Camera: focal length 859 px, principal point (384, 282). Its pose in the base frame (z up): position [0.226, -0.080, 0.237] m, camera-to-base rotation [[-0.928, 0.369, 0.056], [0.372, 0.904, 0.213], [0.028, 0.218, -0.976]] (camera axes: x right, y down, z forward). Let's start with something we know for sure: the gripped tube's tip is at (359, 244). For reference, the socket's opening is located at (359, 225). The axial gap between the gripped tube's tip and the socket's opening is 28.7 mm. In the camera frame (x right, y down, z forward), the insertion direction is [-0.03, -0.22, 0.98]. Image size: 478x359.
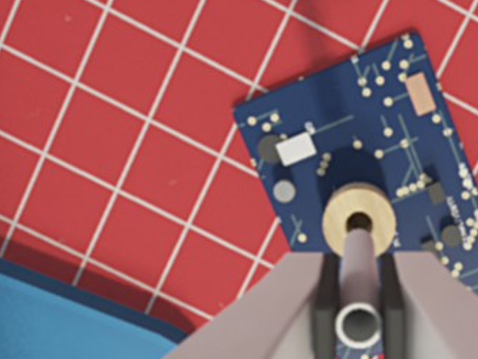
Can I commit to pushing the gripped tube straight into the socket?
Yes. It's lined up and straight, so push it straight in.
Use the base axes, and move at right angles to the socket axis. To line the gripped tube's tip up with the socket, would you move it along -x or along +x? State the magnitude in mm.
0.0 mm
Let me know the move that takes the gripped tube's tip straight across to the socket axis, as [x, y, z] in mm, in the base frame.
[0.0, 0.1, 0.0]
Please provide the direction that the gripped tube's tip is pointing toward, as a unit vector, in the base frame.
[0.00, 0.00, -1.00]
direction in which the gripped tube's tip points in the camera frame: [-0.03, -0.22, 0.98]
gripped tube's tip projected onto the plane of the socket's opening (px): (359, 224)
